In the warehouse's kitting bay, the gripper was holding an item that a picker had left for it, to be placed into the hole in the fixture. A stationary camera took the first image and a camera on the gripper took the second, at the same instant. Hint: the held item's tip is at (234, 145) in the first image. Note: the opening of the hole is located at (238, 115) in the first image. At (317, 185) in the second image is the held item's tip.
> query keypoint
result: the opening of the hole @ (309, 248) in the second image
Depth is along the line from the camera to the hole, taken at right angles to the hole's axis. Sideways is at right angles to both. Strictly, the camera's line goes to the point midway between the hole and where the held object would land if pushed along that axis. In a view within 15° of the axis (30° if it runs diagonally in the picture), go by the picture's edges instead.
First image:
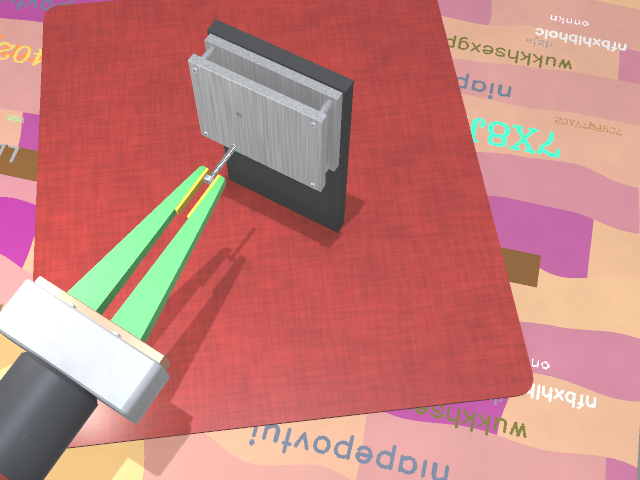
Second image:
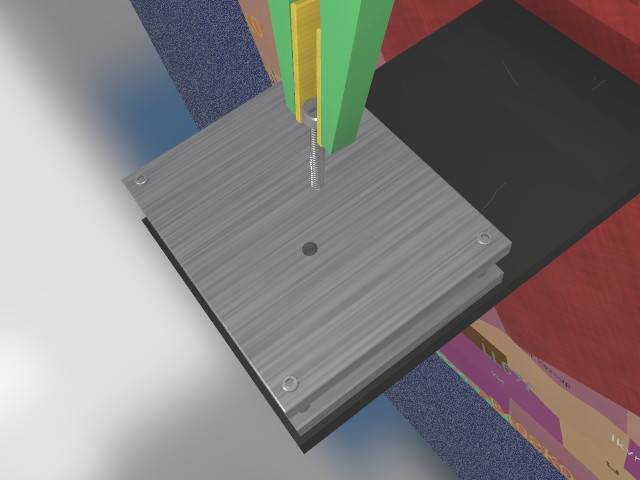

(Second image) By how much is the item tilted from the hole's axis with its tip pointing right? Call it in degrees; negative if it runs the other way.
-7

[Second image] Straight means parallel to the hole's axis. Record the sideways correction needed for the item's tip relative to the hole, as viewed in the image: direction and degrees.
Right, 7°

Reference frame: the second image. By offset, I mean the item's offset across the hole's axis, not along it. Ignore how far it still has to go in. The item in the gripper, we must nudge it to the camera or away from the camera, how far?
To the camera, 10 mm.
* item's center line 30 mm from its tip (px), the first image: (208, 180)
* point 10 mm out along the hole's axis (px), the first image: (230, 125)
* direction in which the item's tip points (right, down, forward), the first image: [0.54, -0.78, 0.31]
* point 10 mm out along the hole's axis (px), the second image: (304, 231)
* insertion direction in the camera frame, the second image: [0.13, 0.50, 0.86]
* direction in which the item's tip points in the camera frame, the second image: [0.00, 0.52, 0.85]
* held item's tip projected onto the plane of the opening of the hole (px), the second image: (324, 215)
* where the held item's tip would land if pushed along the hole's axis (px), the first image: (248, 128)

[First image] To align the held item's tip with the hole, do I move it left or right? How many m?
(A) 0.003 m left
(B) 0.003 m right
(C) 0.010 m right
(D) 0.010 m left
D

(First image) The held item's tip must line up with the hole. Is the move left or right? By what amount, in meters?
left, 0.010 m
